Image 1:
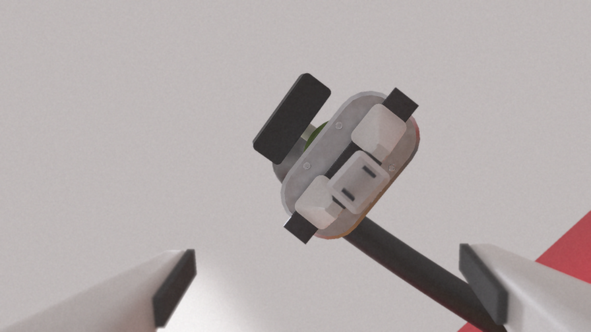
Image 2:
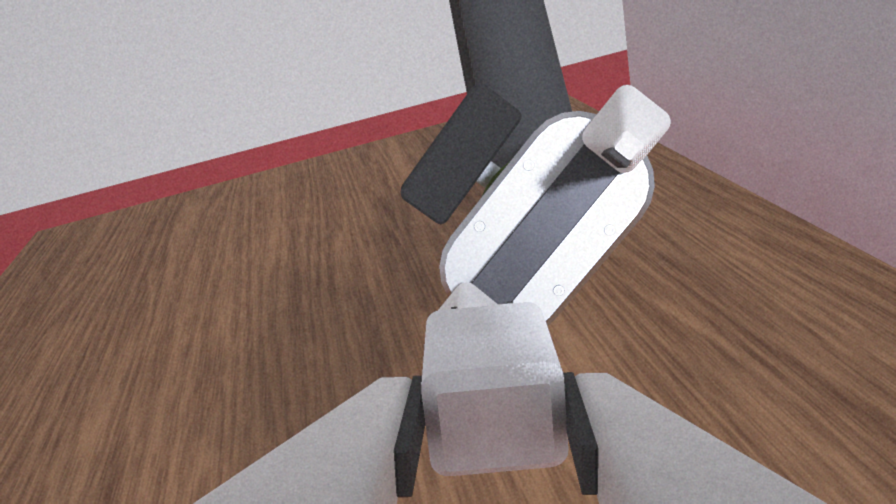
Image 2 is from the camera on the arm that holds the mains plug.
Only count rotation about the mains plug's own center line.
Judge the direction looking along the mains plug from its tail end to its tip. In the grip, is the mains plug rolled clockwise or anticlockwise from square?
anticlockwise
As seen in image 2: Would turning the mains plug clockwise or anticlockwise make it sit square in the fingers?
clockwise
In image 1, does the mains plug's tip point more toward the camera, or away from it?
toward
